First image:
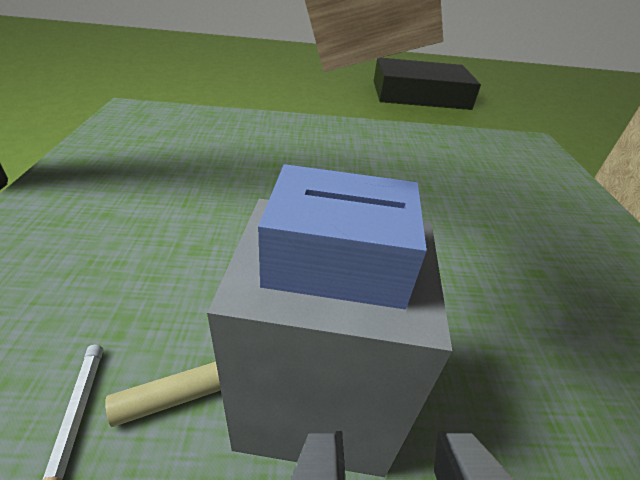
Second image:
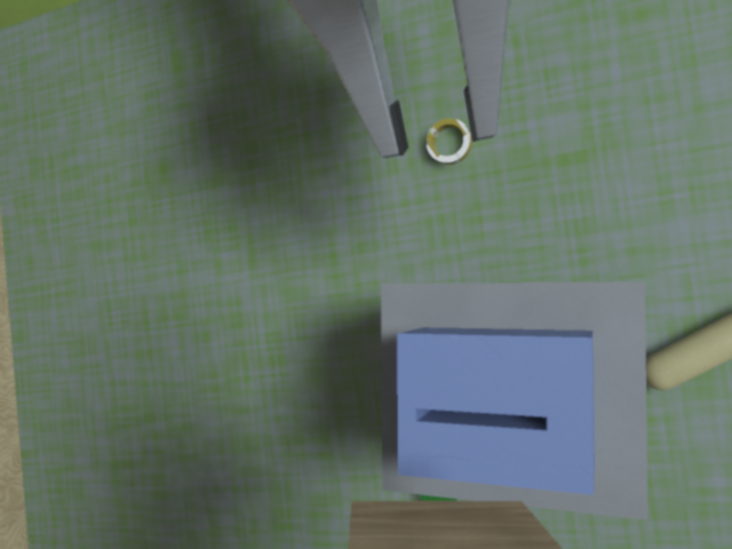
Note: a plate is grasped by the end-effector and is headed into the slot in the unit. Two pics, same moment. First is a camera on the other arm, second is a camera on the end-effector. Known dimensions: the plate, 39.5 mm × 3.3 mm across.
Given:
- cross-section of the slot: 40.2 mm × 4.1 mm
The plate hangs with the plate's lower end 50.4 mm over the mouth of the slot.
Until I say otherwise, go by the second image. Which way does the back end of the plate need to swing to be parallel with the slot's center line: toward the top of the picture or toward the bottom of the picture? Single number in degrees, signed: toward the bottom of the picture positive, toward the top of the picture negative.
3

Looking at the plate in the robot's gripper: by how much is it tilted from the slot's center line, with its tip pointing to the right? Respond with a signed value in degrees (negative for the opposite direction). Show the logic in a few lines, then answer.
Tip at (436,508)
20 mm back along its center line: (447,537)
If it were straight, that would be at (412,540)
The difference has a component of 33.6 px to the right
At about 4.87 px/mm, that's 33.6 / 4.87 = 6.9 mm
Its back end leans asin(6.9 / 20) = 20° that way, so its tip points to the left
Answer: -20

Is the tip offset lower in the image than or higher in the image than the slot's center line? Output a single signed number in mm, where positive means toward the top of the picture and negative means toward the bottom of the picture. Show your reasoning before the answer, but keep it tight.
Tip at (436,508), slot at (479,419)
Gap along the axis ≈ 50.4 mm
Pushed straight in, it lands at (476,453)
Its miss has a component of 34.9 px toward the bottom of the picture
Scale that way ≈ 3.27 px/mm
Offset = 34.9 / 3.27 = 10.7 mm
Answer: -10.7
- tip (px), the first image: (381,56)
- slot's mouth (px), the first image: (355,198)
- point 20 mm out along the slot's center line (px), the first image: (363,153)
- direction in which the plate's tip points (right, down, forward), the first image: [0.27, 0.73, 0.63]
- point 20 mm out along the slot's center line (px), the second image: (466,433)
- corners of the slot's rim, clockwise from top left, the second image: (415,408), (547,416), (547,430), (415,421)
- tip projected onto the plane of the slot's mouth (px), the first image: (359,185)
